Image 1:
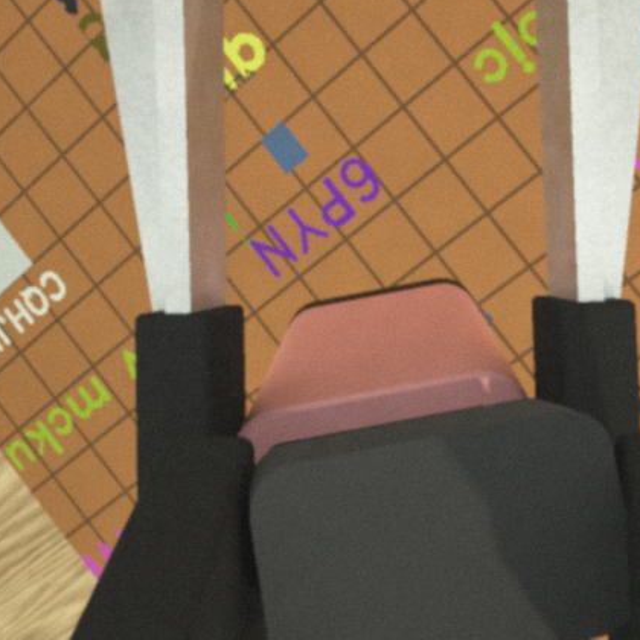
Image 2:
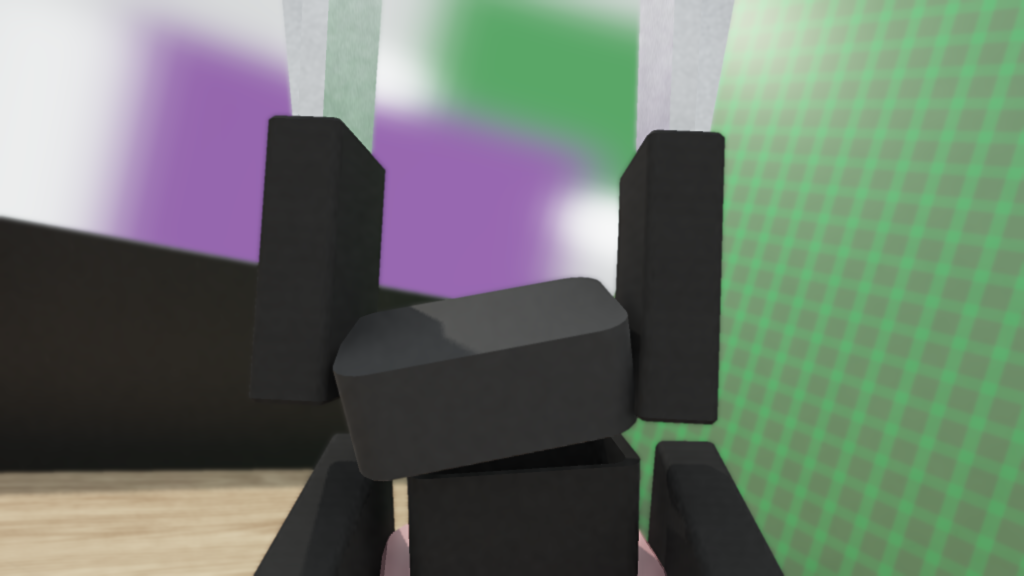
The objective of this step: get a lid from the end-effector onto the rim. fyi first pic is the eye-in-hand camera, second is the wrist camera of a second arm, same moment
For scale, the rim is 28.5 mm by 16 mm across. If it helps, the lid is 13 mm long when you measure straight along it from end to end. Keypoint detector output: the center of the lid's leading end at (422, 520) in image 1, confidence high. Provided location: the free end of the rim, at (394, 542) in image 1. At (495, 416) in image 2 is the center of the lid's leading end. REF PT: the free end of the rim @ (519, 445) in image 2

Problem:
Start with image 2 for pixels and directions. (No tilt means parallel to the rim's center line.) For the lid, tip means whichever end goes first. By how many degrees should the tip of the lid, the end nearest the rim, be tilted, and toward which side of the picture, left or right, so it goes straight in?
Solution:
8° to the left
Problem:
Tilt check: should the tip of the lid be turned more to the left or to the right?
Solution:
left
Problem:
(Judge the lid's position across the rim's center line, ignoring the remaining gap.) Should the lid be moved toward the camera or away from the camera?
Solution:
away from the camera
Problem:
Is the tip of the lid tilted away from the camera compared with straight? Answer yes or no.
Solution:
yes
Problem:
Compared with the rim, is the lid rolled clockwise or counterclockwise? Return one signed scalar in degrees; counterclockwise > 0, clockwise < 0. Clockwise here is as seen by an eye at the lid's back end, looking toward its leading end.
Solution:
-2
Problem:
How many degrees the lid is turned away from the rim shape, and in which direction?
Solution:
2° clockwise
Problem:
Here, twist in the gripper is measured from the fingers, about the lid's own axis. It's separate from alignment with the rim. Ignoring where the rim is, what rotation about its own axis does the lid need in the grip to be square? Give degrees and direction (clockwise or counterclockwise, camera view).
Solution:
9° clockwise
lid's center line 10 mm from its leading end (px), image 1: (442, 544)
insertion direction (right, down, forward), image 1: [0.00, -0.06, 1.00]
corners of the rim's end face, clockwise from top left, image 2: (408, 429), (609, 418), (646, 464), (405, 480)
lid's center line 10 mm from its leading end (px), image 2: (482, 340)
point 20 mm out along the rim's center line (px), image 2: (518, 293)
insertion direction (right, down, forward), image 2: [0.01, 0.99, 0.15]
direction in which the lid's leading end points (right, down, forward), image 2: [0.15, 0.94, 0.31]
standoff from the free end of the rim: 6 mm
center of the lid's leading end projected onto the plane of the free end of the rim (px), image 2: (496, 460)
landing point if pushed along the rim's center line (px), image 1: (419, 498)
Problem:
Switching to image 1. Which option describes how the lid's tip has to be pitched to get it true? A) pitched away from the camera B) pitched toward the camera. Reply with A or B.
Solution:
B
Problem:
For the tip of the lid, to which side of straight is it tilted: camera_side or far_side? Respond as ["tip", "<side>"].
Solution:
["tip", "far_side"]
